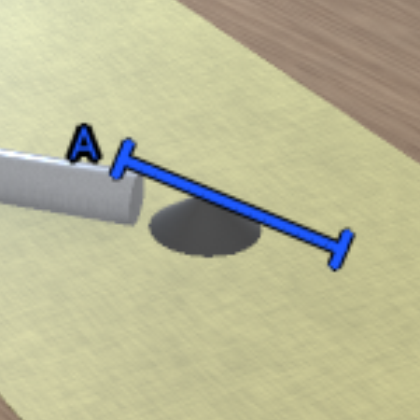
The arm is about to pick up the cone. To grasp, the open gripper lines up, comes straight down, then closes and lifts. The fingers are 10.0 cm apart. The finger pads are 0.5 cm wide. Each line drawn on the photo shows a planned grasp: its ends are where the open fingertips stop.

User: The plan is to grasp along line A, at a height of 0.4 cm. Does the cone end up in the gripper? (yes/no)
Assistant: no
